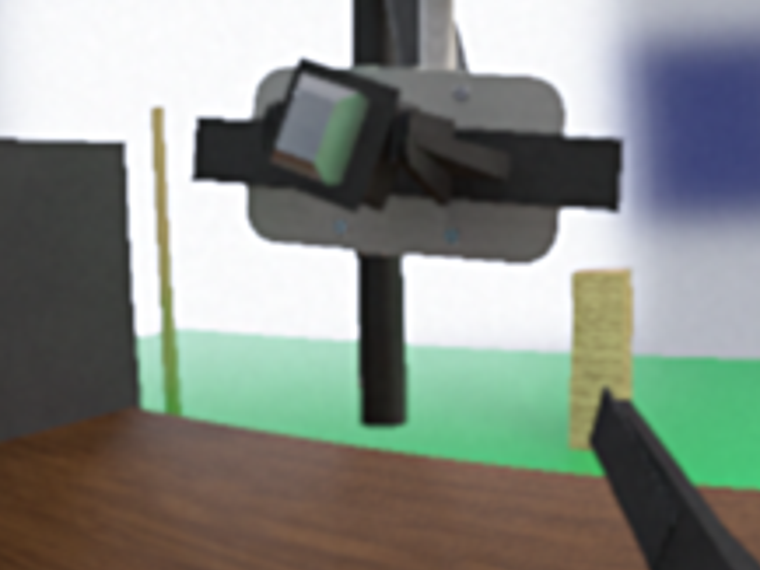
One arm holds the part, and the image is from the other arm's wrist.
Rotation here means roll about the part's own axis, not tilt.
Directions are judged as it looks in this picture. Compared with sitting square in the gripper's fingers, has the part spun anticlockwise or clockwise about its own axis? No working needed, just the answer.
Clockwise

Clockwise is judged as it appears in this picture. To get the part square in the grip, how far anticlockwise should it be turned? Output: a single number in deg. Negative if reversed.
16.6

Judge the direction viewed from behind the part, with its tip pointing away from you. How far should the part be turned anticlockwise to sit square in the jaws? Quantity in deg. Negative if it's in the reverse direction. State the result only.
-16.6
